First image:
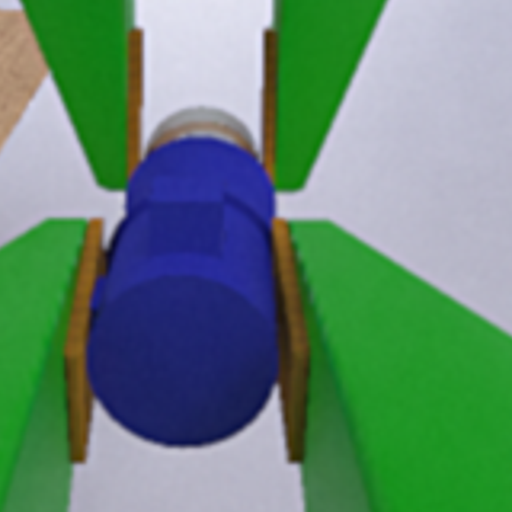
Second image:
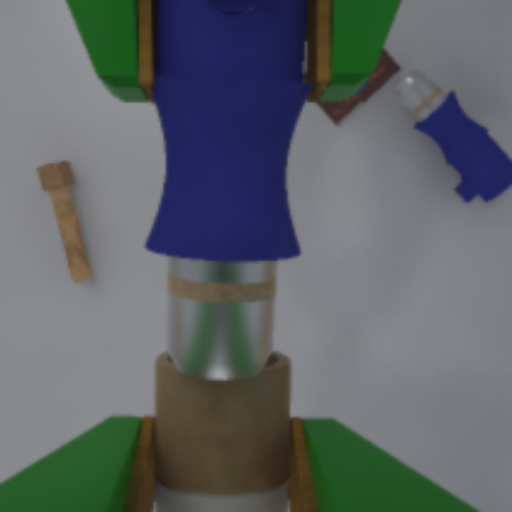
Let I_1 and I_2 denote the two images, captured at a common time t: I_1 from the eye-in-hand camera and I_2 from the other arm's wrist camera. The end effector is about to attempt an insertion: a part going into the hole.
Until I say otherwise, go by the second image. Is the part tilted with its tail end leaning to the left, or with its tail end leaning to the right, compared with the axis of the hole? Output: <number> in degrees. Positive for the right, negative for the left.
1.6
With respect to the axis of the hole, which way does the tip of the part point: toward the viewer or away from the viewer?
Away
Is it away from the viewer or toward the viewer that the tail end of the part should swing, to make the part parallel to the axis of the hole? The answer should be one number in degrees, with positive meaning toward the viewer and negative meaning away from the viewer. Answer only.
-4.2
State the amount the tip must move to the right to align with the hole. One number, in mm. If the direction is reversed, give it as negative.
0.6
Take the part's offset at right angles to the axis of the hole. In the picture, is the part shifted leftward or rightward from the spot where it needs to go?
It's shifted leftward.
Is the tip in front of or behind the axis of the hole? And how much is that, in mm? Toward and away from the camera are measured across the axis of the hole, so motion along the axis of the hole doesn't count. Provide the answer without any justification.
In front, 7.7 mm
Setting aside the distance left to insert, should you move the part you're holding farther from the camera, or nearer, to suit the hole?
Farther
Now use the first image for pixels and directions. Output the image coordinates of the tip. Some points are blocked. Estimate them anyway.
(204, 172)
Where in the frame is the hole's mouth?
(199, 220)
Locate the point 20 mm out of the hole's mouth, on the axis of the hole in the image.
(197, 287)
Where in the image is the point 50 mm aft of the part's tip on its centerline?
(185, 336)
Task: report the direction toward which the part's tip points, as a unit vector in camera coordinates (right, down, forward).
[0.04, -0.27, 0.96]
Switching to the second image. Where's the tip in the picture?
(218, 366)
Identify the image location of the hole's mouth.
(223, 358)
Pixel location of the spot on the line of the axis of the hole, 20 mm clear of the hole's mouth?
(224, 212)
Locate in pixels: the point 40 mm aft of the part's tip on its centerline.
(231, 34)
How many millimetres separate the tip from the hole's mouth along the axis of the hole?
0.6 mm
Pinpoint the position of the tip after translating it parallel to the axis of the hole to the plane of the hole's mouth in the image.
(218, 370)
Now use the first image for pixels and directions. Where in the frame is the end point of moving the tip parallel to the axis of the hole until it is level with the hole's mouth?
(204, 170)
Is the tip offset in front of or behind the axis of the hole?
In front
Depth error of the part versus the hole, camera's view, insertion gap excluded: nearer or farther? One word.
nearer
